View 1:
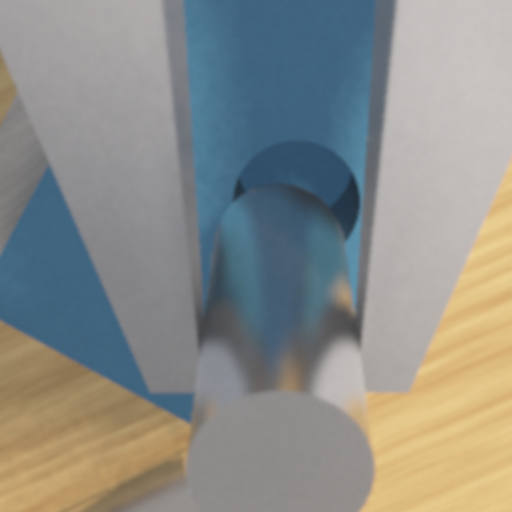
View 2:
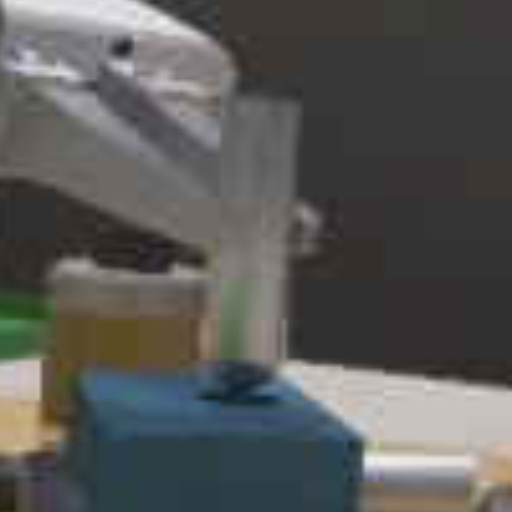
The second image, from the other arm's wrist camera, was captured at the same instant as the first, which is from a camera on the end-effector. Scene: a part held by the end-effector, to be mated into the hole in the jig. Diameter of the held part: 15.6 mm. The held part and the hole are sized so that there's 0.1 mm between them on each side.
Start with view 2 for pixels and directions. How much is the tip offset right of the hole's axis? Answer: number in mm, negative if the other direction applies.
0.1

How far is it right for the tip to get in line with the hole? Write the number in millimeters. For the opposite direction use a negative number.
-0.1

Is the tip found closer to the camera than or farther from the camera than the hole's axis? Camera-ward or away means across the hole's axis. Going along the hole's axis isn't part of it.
closer
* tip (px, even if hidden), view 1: (278, 228)
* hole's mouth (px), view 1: (296, 204)
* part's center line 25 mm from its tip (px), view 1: (279, 316)
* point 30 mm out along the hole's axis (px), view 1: (300, 309)
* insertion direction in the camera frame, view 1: [0.00, -0.57, 0.82]
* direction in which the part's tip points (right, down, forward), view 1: [0.00, -0.57, 0.82]
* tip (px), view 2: (240, 389)
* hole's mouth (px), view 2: (239, 397)
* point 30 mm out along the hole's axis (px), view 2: (252, 240)
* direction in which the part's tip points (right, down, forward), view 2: [-0.09, 1.00, 0.02]
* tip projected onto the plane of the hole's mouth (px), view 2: (239, 400)
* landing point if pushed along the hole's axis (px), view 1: (278, 221)

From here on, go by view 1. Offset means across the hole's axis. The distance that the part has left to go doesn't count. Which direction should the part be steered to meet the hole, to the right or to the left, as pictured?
It should be steered to the right.

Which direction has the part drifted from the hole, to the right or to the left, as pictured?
It has drifted to the left.
